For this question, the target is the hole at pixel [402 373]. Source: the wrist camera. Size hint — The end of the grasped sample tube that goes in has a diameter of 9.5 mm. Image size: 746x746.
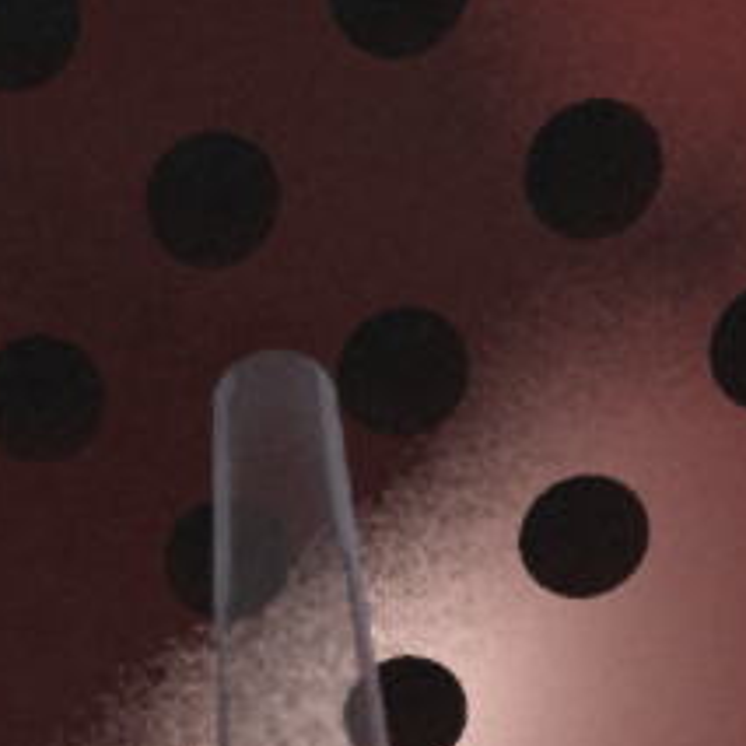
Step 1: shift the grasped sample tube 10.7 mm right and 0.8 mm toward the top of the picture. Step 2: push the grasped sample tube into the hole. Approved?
Not yet. Tilt the grasped sample tube's rear end 8.0° toward the top of the picture, pivoting on its leading end. Then make that move, and slide it straight in.
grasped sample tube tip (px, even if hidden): (273,404)
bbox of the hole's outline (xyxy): [336, 306, 468, 437]
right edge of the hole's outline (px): (469,374)
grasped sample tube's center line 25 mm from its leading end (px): (284,537)
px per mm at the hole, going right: 12.7
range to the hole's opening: 18.5 cm

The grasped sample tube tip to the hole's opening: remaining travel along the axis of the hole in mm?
Unclear when looking along the axis: probably 4 to 23 mm. A side view would settle it.
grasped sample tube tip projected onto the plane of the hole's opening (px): (267,381)
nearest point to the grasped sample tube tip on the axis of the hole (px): (415,396)
